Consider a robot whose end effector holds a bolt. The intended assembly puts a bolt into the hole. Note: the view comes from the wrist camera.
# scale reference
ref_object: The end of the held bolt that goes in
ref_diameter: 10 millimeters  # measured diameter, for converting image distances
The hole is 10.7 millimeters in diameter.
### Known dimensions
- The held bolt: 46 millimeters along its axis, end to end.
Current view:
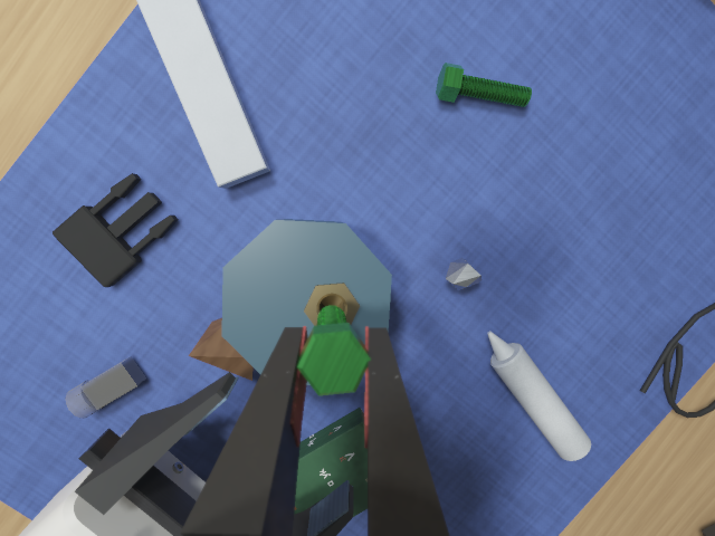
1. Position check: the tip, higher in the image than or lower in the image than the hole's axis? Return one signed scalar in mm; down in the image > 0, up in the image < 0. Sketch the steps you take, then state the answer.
Tip at (331, 318), hole at (332, 308)
Gap along the axis ≈ 22.9 mm
Pushed straight in, it lands at (330, 304)
Its miss has a component of 3.9 px up in the image
Scale that way ≈ 2.43 px/mm
Offset = 3.9 / 2.43 = 1.6 mm
Answer: -1.6

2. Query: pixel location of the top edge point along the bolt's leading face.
(331, 305)

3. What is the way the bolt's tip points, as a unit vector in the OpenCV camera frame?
[-0.08, -0.12, 0.99]

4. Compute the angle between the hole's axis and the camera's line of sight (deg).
13 deg

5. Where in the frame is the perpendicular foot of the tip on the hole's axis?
(333, 323)

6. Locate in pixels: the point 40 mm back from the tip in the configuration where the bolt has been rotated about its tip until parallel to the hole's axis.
(334, 356)
